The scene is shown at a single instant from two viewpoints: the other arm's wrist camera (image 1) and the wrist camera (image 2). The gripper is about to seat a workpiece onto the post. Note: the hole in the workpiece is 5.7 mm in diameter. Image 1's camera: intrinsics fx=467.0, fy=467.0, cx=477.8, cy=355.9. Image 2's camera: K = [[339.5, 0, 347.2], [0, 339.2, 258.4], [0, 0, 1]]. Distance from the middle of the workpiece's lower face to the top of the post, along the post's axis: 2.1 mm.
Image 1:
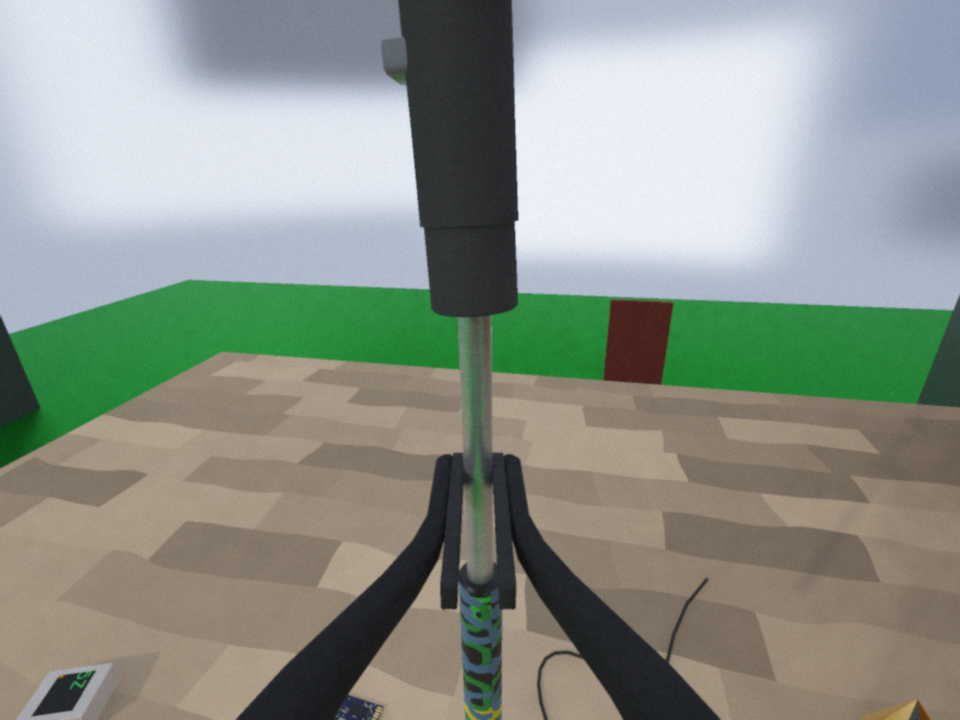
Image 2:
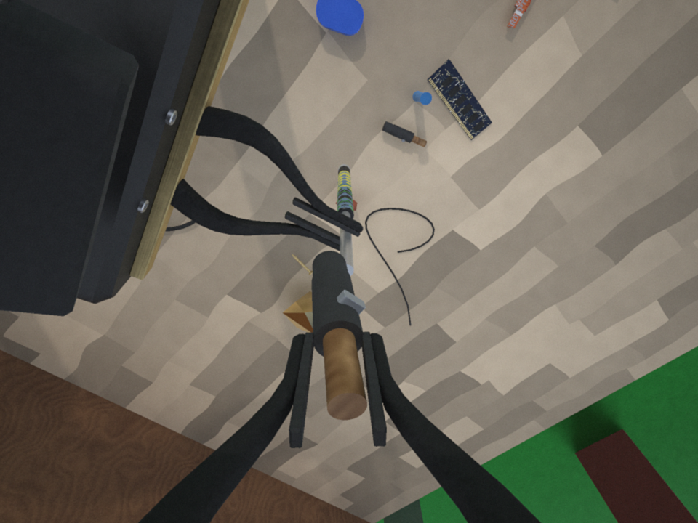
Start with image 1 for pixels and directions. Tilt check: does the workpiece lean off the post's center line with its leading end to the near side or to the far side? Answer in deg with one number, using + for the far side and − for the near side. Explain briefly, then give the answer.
If it were straight, the workpiece would be seen about 73° from end-on
It's seen about 78° from end-on
Its rear end leans 78 - 73 = 5° to the far side, so its leading end points to the near side
So: -5
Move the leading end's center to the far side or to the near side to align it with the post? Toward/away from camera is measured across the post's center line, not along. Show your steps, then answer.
Image 1: leading end at (474, 307), post at (474, 306)
Image 2: leading end at (329, 265), post at (346, 270)
Let g be the gap along the axis, d the offset away from image 1's camera, and s the offset to the right in image 1
s ≈ 0.0 mm
In image 1 it looks -0.1 mm out along the axis: 0.96 g + 0.29 d = -0.1
In image 2 it looks -6.2 mm across the axis (right is positive): 0.86 d - 0.52 s = -6.2
Solving: g = 2.1 mm, d = -7.2 mm
So: far side
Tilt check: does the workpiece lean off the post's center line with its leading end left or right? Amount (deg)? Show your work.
Leading end at (474, 307)
30 mm back along its center line: (458, 60)
If it were straight, that would be at (469, 54)
The difference has a component of 10.9 px left
At about 8.58 px/mm, that's 10.9 / 8.58 = 1.3 mm
Its rear end leans asin(1.3 / 30) = 2° that way, so its leading end points right
So: right, 2°
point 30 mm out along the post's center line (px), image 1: (469, 84)
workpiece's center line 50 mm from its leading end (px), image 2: (342, 372)
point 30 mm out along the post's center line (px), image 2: (348, 322)
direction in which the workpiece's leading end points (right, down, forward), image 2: [-0.11, -0.47, 0.87]
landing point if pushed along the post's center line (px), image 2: (329, 262)
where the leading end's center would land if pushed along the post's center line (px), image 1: (475, 321)
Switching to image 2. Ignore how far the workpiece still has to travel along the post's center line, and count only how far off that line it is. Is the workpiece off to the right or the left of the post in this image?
The left
